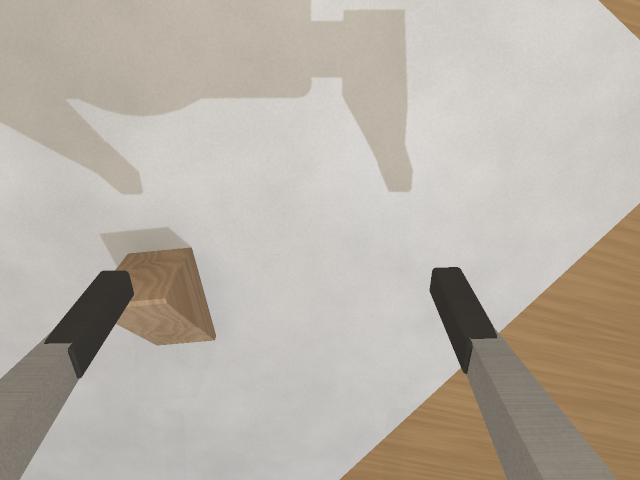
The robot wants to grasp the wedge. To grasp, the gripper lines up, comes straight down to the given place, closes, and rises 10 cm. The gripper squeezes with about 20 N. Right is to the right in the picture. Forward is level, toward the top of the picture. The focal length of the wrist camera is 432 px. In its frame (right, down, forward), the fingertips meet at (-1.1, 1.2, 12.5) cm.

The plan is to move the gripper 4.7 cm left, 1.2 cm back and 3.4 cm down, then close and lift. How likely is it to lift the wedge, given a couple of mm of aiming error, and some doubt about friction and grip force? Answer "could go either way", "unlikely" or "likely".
could go either way

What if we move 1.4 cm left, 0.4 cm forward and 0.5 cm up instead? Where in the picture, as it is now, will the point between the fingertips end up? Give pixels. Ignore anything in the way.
(229, 279)

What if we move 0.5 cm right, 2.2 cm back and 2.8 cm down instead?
(303, 289)

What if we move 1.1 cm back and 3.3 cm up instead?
(274, 400)

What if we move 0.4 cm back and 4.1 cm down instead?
(289, 229)
